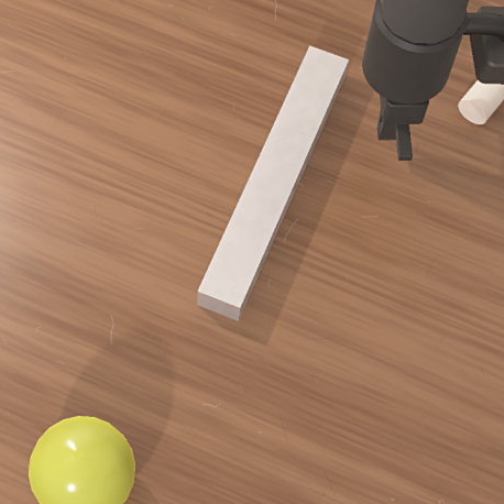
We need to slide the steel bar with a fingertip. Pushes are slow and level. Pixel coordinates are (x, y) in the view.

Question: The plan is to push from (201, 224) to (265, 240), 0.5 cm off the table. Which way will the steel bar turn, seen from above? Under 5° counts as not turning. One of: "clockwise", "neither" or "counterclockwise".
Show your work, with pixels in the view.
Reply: In the view, it goes mostly right.
The center of mass is at (275, 178). Projected to the push's height, it's at (274, 182).
The push's line passes below the center of mass.
Pushing right, below the center of mass, turns it counterclockwise.
Answer: counterclockwise
